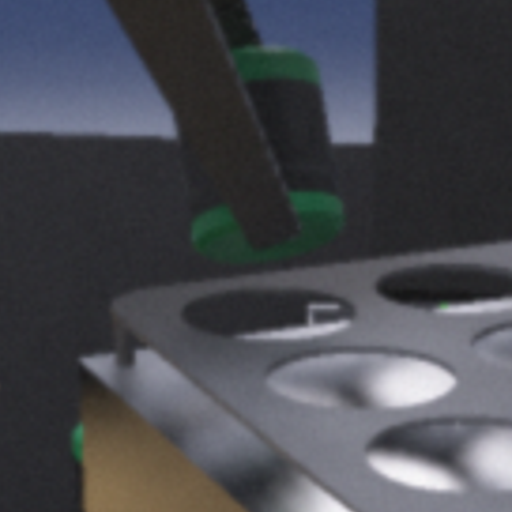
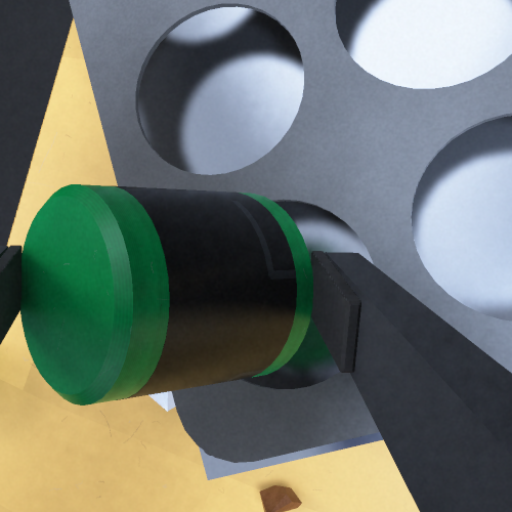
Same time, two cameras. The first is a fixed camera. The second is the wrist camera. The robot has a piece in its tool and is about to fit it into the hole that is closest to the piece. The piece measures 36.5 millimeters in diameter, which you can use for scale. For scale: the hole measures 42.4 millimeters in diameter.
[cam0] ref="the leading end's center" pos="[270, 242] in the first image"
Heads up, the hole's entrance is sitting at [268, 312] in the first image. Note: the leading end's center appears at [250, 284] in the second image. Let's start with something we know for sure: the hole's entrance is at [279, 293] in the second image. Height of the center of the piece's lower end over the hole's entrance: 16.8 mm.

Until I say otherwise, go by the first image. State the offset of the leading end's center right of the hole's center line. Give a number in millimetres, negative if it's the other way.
+0.7
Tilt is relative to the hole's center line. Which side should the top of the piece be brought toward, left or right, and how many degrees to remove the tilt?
Right, 9°
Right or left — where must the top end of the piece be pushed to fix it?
It must be pushed to the right.
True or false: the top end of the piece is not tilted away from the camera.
False
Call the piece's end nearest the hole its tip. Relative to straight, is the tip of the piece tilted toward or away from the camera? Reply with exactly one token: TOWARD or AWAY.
TOWARD
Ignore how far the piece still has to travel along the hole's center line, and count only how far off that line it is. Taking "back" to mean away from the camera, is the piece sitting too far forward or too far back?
too far back
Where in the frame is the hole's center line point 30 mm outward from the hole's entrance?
[267, 190]
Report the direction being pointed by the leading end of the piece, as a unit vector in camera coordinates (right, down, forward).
[0.16, 0.98, -0.15]
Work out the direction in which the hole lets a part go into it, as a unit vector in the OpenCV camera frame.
[0.01, 0.93, 0.38]
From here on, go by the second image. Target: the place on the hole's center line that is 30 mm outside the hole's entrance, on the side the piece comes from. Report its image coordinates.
[242, 283]
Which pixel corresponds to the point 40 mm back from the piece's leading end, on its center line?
[76, 293]
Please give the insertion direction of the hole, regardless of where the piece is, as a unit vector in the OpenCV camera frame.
[0.38, 0.12, 0.92]
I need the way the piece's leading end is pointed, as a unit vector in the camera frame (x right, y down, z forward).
[0.81, -0.01, 0.59]
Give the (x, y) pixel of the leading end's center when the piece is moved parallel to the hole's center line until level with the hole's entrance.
[270, 289]
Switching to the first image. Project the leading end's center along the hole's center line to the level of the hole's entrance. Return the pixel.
[271, 309]
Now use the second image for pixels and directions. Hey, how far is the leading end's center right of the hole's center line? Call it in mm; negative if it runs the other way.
-2.0
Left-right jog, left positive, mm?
-2.0 mm
